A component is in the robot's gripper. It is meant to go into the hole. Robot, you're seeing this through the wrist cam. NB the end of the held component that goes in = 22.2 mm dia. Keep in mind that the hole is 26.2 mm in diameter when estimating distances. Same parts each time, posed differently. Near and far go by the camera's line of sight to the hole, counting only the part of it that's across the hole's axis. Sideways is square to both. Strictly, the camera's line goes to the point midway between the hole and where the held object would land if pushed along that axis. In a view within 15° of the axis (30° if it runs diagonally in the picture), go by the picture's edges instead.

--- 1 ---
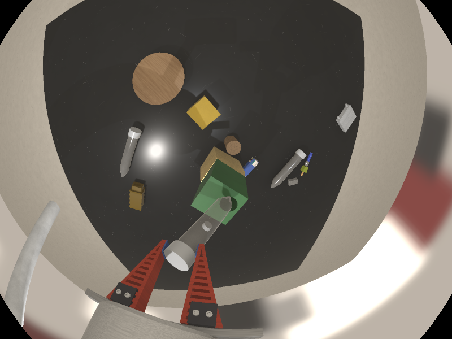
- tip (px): [229, 198]
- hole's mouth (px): [228, 204]
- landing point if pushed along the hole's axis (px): [229, 197]

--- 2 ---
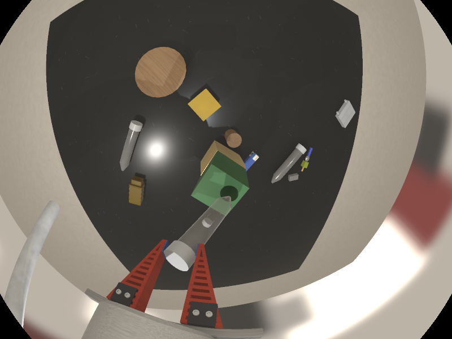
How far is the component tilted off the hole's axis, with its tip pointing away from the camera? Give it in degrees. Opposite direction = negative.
-2
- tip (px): [229, 197]
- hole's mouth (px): [229, 193]
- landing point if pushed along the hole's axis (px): [229, 195]

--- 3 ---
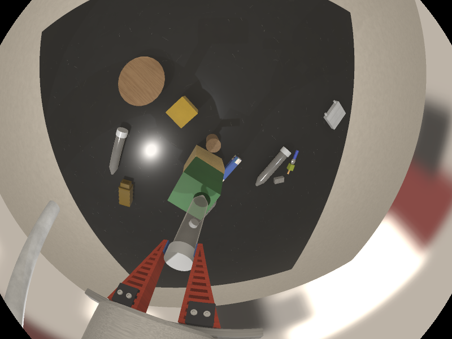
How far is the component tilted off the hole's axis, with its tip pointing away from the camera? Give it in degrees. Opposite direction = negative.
2
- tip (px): [202, 196]
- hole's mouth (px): [201, 199]
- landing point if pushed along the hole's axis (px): [202, 196]

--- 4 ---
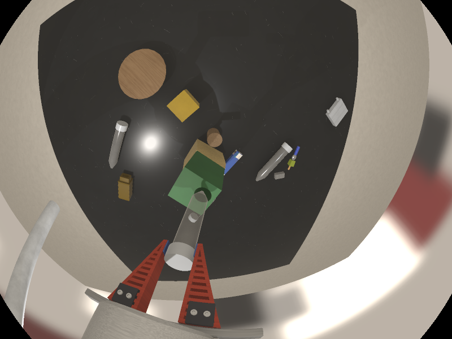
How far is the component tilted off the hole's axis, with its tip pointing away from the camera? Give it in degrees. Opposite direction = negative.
0
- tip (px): [202, 192]
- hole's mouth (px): [202, 195]
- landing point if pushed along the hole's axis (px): [202, 191]

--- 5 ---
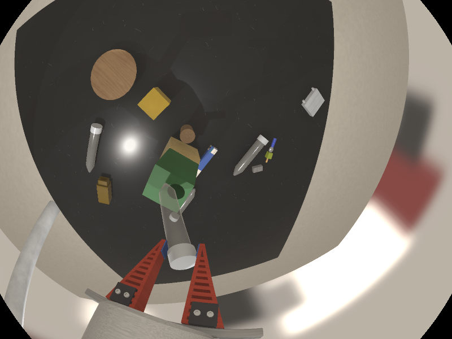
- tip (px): [165, 184]
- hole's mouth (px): [176, 191]
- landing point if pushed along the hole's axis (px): [166, 183]

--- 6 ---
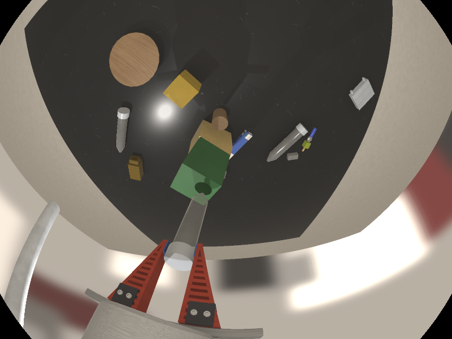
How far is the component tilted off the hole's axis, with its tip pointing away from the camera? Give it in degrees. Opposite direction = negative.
19
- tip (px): [202, 194]
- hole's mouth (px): [203, 188]
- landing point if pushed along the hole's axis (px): [203, 191]

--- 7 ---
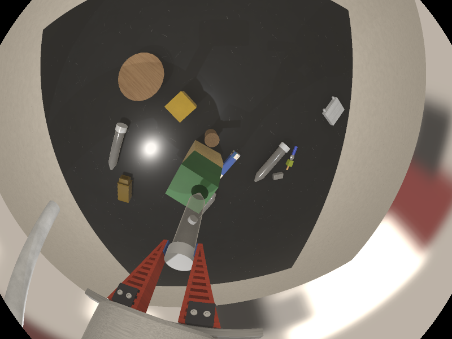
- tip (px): [199, 194]
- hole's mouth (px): [199, 192]
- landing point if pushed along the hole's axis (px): [199, 193]

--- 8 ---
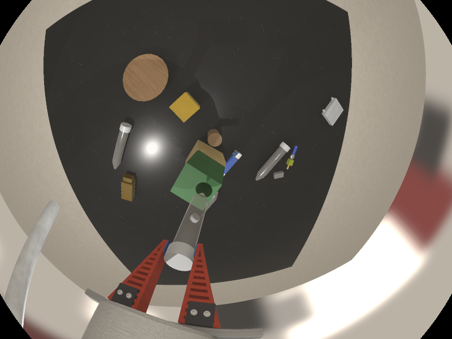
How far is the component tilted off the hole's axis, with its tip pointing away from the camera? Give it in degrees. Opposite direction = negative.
0
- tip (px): [202, 194]
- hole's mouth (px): [203, 190]
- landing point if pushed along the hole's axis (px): [203, 190]
